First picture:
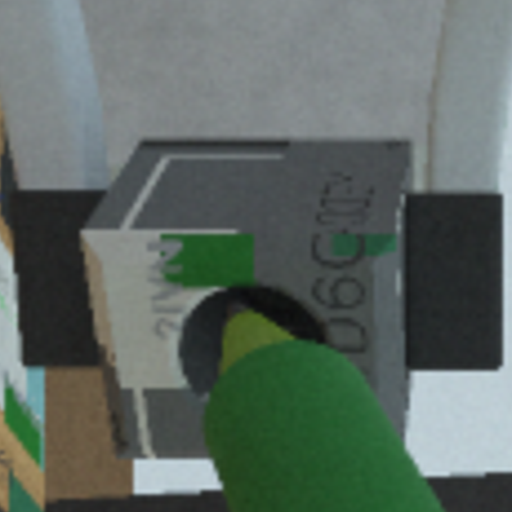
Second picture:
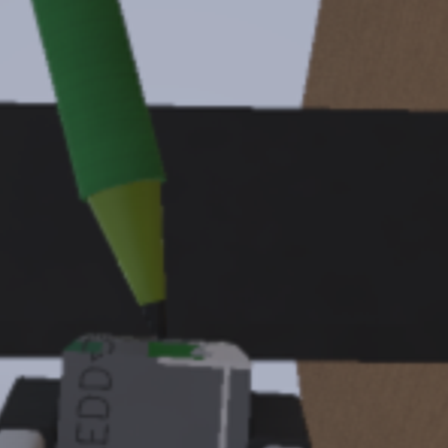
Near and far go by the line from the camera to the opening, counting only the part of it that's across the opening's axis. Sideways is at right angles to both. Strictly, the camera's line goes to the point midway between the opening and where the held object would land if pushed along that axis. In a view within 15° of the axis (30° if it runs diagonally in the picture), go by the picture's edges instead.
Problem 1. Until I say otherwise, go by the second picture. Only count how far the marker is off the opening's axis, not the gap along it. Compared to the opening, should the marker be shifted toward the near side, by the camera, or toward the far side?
Toward the far side, 6.0 mm.
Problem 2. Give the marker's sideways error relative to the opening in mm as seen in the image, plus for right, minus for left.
+1.2 mm
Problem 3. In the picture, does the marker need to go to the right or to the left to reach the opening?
It needs to go to the left.
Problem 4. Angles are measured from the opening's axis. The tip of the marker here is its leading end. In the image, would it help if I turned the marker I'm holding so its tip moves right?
No
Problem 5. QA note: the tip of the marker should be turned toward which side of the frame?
Left
